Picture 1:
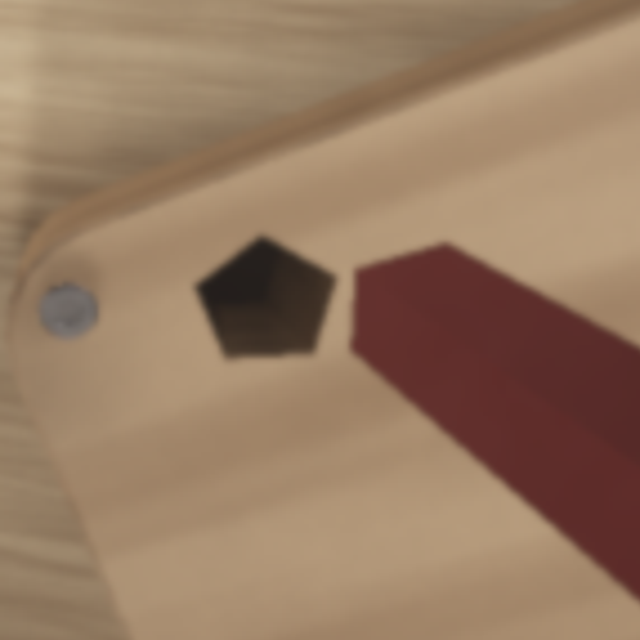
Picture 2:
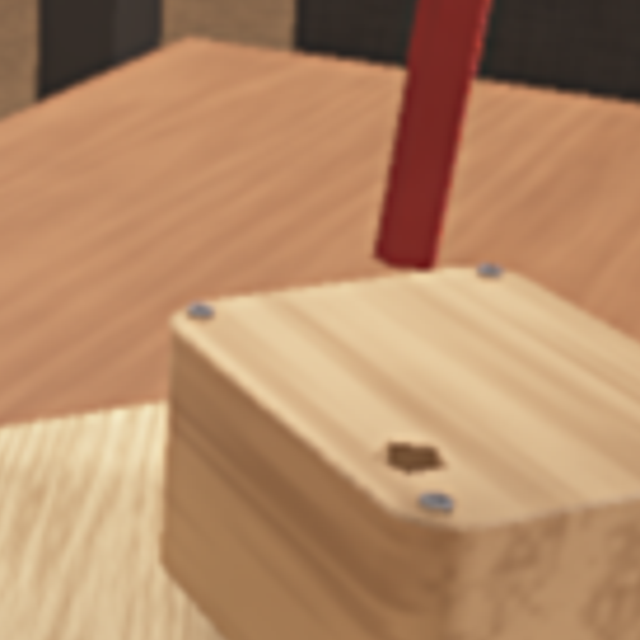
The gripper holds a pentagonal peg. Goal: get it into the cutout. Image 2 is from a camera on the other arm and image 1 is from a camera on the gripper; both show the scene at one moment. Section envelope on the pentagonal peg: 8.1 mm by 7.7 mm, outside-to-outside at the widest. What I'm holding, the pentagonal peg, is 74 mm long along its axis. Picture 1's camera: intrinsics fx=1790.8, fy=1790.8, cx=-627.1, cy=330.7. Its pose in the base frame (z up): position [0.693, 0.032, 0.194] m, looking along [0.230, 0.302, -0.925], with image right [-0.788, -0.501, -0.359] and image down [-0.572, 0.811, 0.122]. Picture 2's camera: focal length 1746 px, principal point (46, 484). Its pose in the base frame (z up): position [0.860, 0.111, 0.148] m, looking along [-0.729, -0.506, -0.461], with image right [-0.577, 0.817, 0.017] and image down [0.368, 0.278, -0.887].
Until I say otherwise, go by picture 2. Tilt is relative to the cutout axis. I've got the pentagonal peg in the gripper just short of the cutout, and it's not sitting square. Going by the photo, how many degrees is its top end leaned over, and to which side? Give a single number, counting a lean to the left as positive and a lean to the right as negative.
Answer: -4°

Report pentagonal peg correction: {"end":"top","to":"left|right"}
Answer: {"end":"top","to":"left"}

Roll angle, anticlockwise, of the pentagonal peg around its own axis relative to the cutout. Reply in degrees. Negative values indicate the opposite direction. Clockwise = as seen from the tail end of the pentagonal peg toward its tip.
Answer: -23

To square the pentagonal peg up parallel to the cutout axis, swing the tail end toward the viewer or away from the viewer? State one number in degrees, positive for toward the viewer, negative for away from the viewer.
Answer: 7

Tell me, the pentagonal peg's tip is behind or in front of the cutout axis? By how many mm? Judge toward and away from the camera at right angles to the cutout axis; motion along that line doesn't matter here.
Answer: Behind, 5 mm

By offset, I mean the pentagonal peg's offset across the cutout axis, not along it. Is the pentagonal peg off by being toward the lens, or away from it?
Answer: Away from the lens, 5 mm.
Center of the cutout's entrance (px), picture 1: (265, 302)
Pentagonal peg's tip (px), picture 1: (416, 309)
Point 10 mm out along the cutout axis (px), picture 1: (281, 318)
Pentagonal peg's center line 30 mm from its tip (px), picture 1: (623, 452)
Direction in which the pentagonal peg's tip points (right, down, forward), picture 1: [0.25, -0.22, 0.94]
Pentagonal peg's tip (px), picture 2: (406, 264)
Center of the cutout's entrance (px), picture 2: (410, 457)
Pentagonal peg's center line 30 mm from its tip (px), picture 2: (454, 10)
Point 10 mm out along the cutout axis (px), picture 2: (419, 383)
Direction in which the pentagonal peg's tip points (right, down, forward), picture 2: [-0.11, 0.93, 0.36]
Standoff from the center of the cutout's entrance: 23 mm
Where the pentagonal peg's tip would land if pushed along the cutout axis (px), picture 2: (385, 436)
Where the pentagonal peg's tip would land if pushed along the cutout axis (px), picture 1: (357, 272)

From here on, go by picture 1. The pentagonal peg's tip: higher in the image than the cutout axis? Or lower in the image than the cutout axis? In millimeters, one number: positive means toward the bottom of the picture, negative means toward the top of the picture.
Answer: -2

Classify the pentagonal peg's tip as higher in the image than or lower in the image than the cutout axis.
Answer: Higher
